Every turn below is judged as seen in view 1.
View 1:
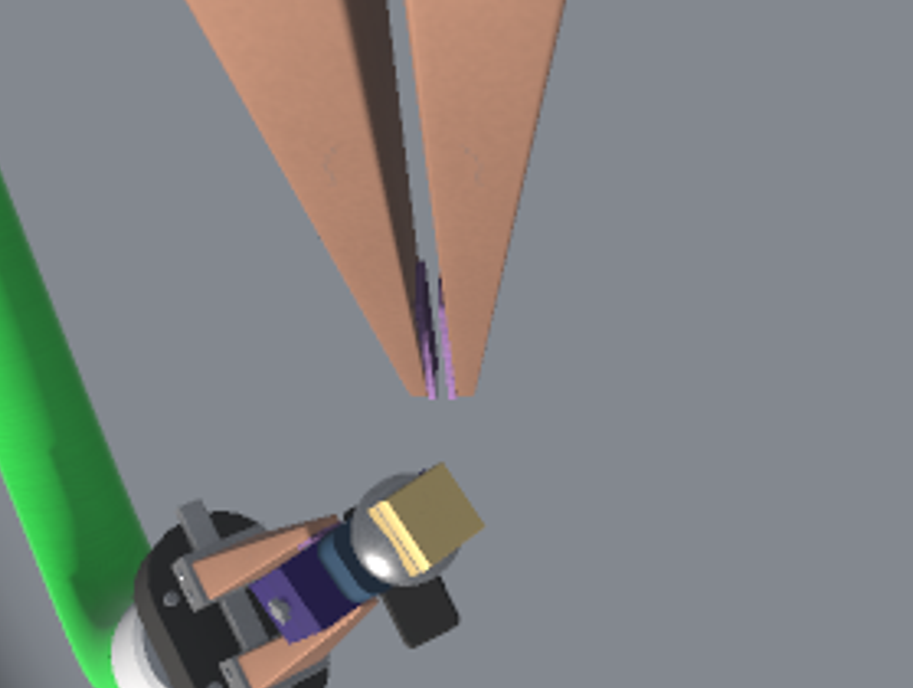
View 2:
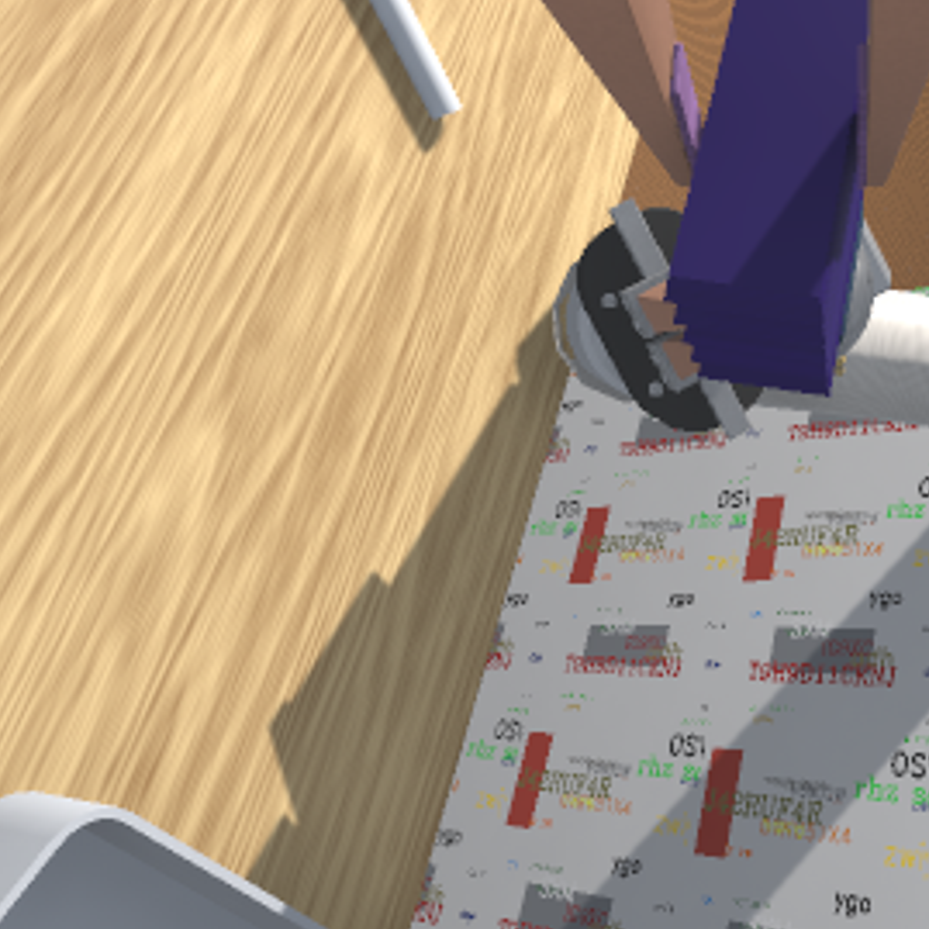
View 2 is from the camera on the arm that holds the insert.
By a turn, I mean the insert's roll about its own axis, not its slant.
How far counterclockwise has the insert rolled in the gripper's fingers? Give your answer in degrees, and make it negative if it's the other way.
8.6
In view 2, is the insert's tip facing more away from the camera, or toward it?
Away
